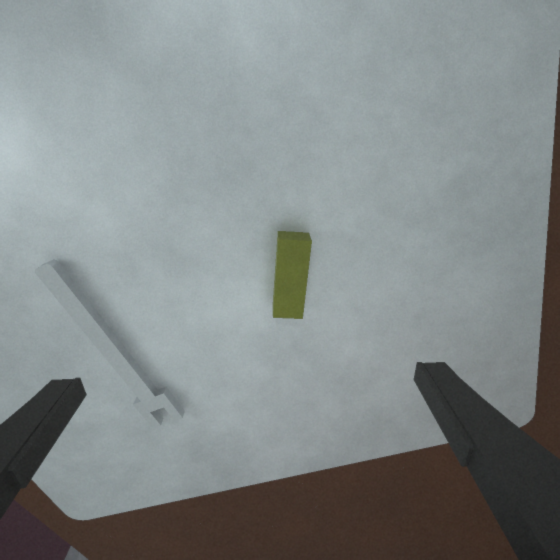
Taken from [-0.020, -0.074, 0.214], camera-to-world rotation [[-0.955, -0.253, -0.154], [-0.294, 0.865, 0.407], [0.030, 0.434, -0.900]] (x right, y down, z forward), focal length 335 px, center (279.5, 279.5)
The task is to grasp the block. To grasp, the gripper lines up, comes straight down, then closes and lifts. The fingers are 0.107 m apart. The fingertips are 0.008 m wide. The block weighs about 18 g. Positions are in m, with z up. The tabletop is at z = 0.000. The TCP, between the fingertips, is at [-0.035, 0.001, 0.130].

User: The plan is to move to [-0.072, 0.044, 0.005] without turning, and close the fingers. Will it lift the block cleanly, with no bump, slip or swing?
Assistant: No.
